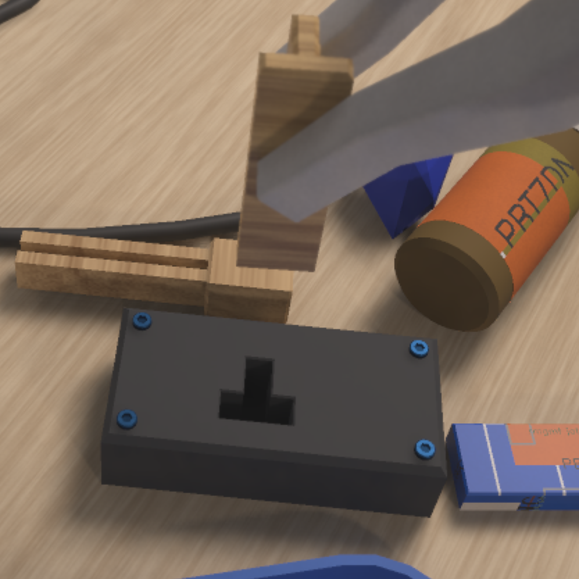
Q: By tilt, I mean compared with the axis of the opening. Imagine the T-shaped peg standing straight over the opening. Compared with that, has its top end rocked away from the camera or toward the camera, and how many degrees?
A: Toward the camera, 2 degrees.
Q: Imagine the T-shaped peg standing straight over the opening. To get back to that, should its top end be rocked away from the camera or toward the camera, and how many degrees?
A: Away from the camera, 2 degrees.
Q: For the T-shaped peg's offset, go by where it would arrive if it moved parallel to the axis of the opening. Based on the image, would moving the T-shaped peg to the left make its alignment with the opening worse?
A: Yes
